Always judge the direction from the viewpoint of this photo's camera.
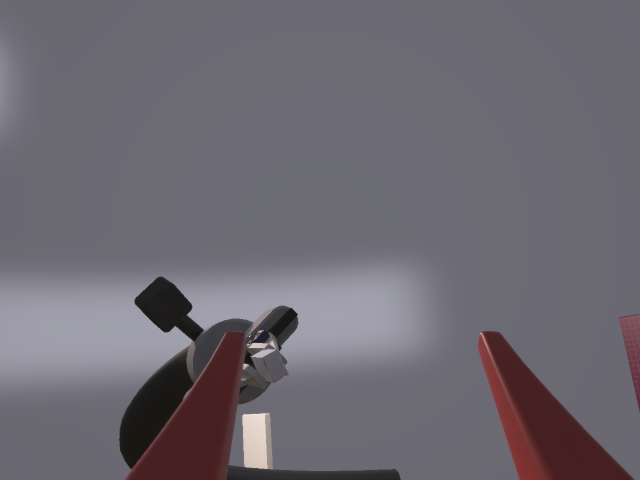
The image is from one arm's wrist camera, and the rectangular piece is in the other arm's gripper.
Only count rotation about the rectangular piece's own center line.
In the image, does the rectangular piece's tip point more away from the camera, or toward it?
toward

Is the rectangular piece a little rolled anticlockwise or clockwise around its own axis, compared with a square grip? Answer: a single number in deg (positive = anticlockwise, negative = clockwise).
-18.8
